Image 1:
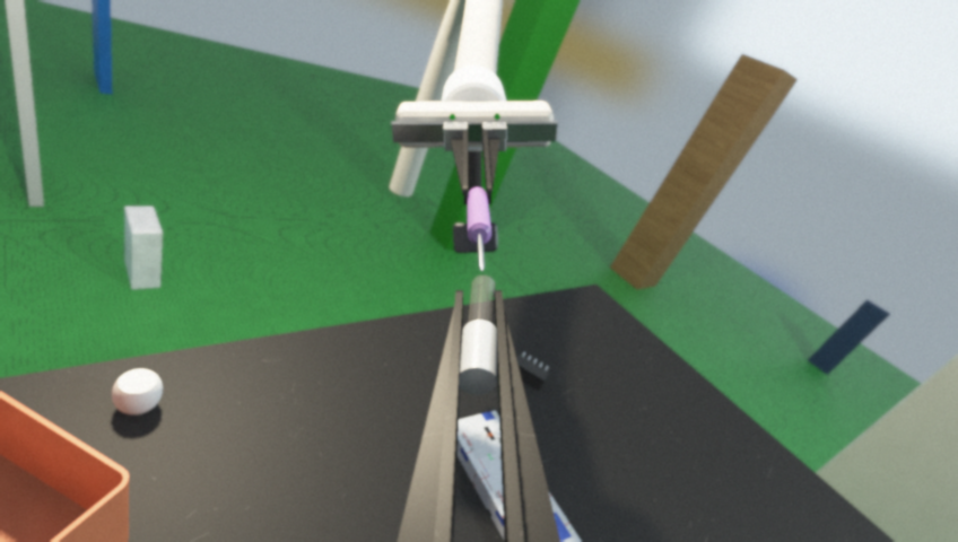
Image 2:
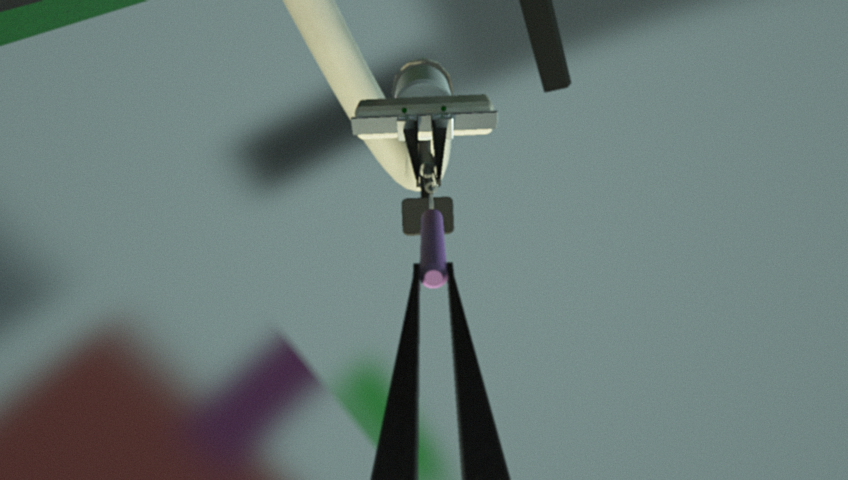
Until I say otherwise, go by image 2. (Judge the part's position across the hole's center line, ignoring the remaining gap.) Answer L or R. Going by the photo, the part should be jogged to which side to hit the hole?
R
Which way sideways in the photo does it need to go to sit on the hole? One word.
right
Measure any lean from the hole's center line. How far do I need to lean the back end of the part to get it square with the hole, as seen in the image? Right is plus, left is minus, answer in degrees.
3°
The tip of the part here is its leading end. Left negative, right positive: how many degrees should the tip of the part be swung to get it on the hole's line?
-3°
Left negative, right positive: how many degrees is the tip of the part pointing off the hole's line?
3°
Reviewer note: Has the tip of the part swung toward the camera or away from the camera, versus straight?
The tip has swung 9° away from the camera.
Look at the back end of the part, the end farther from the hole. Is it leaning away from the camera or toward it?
Toward it
